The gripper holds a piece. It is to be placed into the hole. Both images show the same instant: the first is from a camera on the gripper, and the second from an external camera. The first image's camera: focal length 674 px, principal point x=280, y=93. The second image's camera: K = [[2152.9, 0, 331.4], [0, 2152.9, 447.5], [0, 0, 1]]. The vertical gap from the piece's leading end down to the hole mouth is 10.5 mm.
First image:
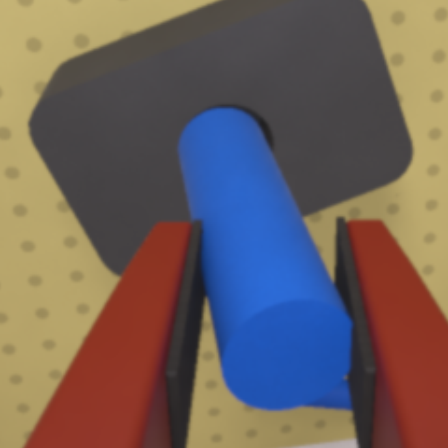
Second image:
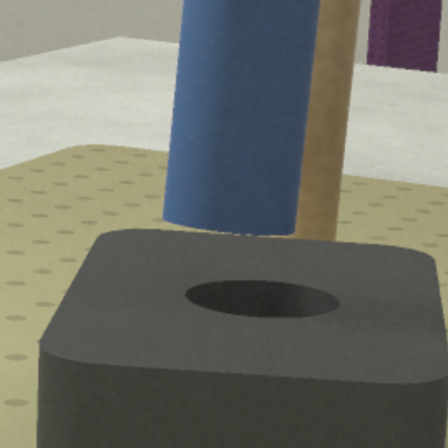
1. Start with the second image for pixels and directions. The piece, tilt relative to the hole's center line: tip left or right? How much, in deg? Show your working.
Tip at x=228, y=225
20 mm back along its center line: x=243, y=86
If it were straight, that would be at x=235, y=87
The difference has a component of 7.0 px right
At about 7.01 px/mm, that's 7.0 / 7.01 = 1.0 mm
Its rear end leans asin(1.0 / 20) = 3° that way, so its tip points left
Final answer: Left, 3°
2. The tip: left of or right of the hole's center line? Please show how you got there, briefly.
Tip at x=228, y=225, hole at x=262, y=298
Gap along the axis ≈ 10.5 mm
Pushed straight in, it lands at x=224, y=295
Its miss has a component of 37.9 px left
Scale that way ≈ 6.83 px/mm
Offset = 37.9 / 6.83 = 5.5 mm
Final answer: Left
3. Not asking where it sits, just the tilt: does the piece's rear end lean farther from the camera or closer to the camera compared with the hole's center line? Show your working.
If it were straight, the piece would be seen about 78° from end-on
It's seen about 83° from end-on
Its rear end leans 83 - 78 = 5° farther from the camera, so its tip points closer to the camera
Final answer: Farther
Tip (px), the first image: x=221, y=147
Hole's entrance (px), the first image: x=227, y=147
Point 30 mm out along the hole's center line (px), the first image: x=234, y=213
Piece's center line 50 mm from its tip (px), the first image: x=267, y=287
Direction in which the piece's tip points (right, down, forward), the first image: [-0.22, -0.37, 0.90]
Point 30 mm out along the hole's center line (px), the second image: x=274, y=93
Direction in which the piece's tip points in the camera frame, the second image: [-0.11, 0.97, 0.21]
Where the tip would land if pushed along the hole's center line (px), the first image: x=219, y=127
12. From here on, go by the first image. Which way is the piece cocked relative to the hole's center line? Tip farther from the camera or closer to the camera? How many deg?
Closer, 1°
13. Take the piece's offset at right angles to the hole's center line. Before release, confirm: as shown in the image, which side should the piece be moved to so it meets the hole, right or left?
Right
